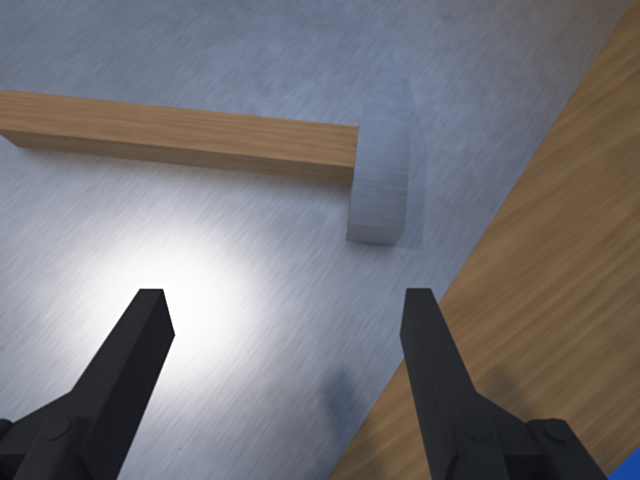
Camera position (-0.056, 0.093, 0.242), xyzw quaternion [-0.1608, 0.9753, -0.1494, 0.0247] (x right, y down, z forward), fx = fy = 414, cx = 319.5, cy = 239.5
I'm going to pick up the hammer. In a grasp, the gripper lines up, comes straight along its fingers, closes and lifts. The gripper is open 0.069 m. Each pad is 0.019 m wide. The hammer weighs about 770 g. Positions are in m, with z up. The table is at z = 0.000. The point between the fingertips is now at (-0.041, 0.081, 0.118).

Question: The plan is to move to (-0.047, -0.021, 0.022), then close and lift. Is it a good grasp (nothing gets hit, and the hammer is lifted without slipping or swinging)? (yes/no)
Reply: yes
